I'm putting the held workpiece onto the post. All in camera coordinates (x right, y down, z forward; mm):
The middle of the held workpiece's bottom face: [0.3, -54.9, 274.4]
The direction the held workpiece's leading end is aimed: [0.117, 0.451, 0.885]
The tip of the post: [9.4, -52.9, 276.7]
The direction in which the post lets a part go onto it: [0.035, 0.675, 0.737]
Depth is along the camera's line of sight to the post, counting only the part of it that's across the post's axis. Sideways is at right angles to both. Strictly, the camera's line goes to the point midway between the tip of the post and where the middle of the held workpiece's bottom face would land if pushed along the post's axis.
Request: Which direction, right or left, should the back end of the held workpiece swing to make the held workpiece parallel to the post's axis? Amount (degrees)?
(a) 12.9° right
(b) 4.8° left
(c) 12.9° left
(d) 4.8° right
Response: d
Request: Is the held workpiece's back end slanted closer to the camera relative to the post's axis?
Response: yes
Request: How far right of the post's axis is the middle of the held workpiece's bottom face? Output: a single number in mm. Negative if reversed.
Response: -9.0
